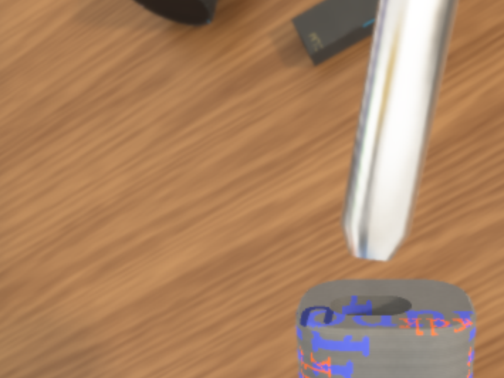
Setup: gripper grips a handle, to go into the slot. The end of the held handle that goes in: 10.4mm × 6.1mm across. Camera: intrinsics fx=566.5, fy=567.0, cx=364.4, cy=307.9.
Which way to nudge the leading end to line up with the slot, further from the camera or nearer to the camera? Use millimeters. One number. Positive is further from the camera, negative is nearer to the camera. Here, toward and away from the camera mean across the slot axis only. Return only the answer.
7.0
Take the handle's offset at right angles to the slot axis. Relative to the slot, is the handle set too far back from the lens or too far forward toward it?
Too far forward toward the lens, 7.0 mm.
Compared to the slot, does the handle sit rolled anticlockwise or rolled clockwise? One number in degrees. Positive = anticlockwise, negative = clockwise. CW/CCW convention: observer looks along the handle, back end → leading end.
28
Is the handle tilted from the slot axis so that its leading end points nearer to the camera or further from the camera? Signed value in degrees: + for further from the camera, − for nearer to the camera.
-7
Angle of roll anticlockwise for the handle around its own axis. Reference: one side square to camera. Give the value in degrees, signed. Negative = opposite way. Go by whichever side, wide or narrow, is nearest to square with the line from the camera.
29
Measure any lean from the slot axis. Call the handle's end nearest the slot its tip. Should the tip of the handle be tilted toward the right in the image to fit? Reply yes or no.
yes
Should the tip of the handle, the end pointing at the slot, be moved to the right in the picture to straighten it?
Yes
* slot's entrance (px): (370, 305)
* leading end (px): (369, 256)
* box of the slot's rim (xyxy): [329, 295, 411, 315]
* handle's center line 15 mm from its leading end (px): (391, 145)
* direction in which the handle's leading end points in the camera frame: [-0.19, 0.95, 0.25]
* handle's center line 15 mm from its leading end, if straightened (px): (368, 144)
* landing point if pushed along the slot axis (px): (370, 322)
